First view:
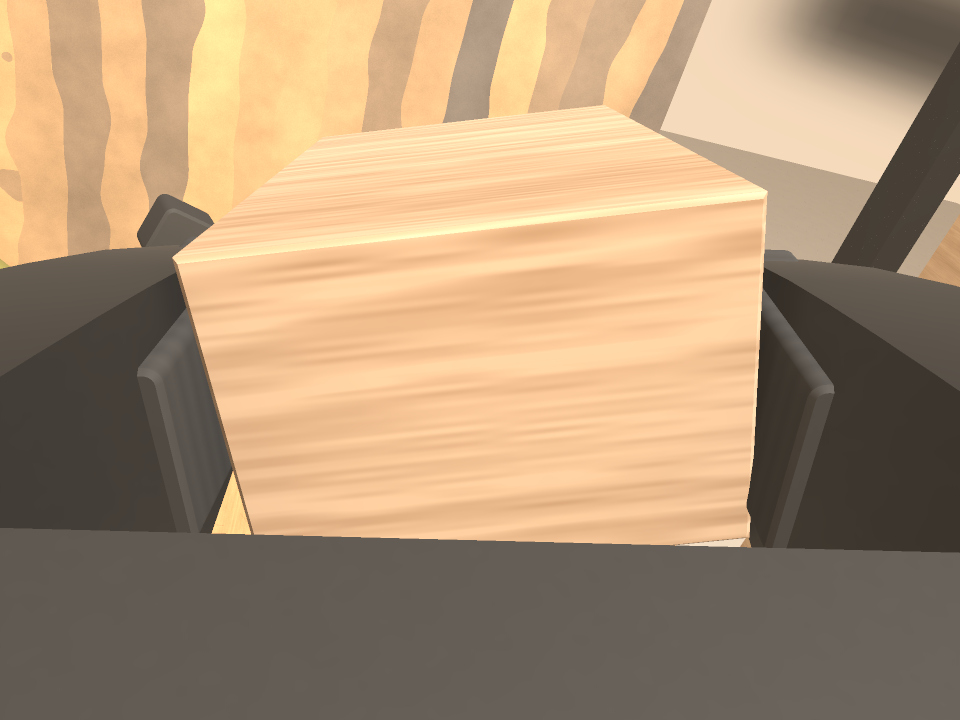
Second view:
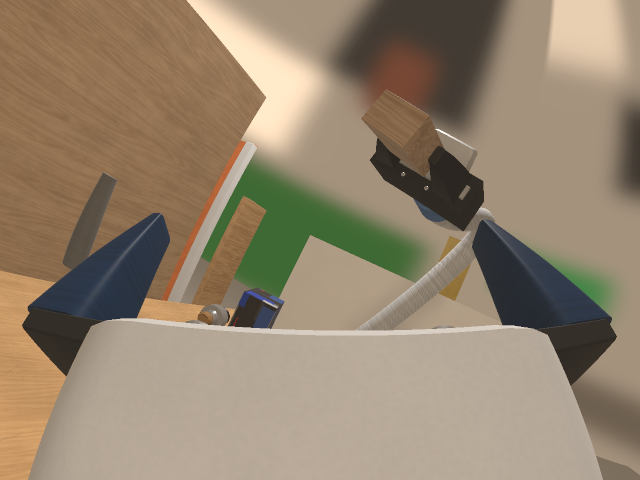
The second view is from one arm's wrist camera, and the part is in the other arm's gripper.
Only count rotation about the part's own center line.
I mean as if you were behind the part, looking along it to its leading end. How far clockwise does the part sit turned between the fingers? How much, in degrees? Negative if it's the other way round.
-7
